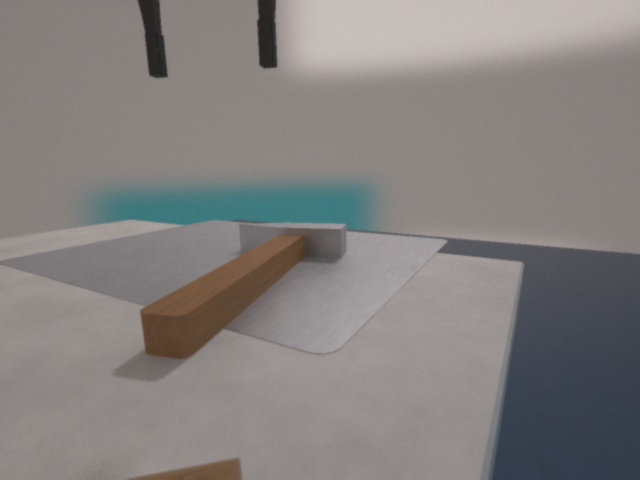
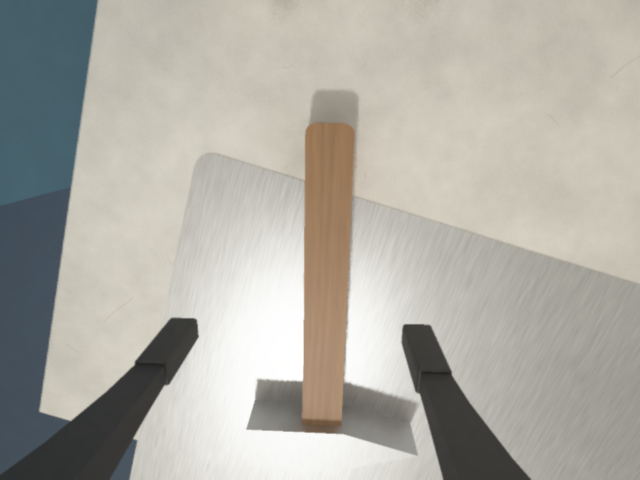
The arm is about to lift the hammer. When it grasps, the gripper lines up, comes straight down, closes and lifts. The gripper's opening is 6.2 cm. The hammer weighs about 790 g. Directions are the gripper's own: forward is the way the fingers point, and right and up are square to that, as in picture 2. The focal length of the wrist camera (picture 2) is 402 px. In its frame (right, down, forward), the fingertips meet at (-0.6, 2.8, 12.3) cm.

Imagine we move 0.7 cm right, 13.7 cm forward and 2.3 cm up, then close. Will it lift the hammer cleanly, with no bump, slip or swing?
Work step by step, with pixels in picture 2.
Open fingertips: (279, 183) and (381, 184)
Their height above the table: 1.2 cm
Way in: clear.
The fingers overlap it by 1.1 cm from their tips.
Width at the pads: 2.7 cm
Once gripped, the pads press on it head-on.
Weight: about 790 g
Center of mass: (316, 420), 17.4 cm horizontally from the middle of where it's gripped
That's more twist than the pads can resist.
Answer: No.

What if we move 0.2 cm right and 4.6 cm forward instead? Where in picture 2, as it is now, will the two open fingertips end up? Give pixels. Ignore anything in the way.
(239, 273) and (389, 276)

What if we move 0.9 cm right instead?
(227, 329) and (431, 334)
